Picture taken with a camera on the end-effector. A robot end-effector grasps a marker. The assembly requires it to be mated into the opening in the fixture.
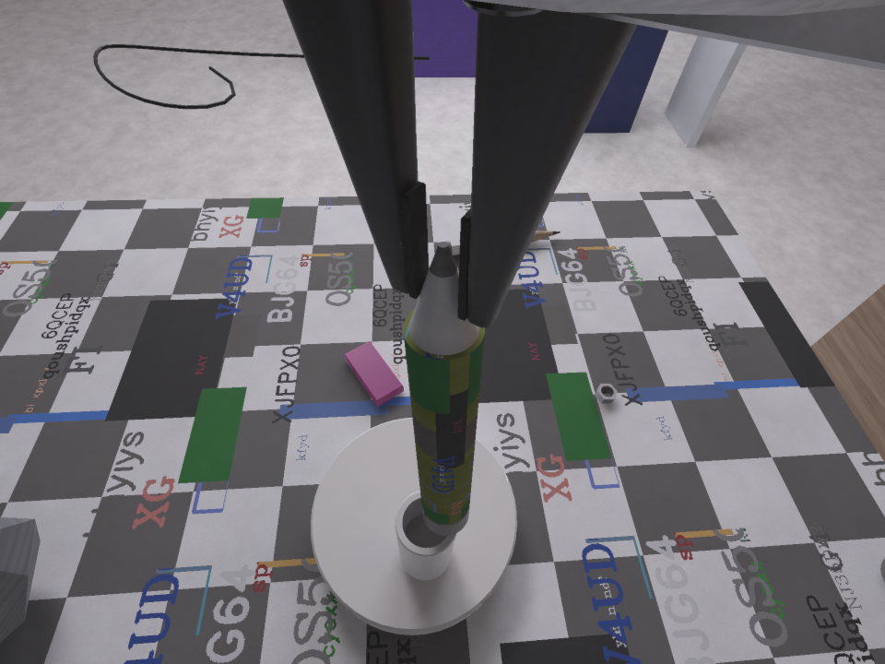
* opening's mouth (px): (426, 521)
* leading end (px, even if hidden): (445, 513)
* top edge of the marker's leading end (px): (445, 493)
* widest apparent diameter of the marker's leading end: 40 px
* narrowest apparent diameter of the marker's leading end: 40 px
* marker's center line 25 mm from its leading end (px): (445, 480)
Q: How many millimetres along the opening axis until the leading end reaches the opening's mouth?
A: Can't tell exactly when looking along the axis: roughly 0 to 6 mm. A side view would settle it.
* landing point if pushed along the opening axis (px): (445, 515)
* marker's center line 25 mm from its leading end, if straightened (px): (449, 488)
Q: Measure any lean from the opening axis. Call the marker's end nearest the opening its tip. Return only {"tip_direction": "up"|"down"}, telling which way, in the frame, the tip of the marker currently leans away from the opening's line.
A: {"tip_direction": "down"}
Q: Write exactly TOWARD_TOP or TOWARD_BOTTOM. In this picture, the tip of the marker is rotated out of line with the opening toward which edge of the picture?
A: TOWARD_BOTTOM
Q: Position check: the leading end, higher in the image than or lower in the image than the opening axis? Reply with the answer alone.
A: higher
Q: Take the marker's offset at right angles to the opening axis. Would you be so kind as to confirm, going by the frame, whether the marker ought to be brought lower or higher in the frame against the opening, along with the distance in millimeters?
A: Lower, 2.1 mm
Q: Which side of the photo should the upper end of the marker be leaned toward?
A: The right.
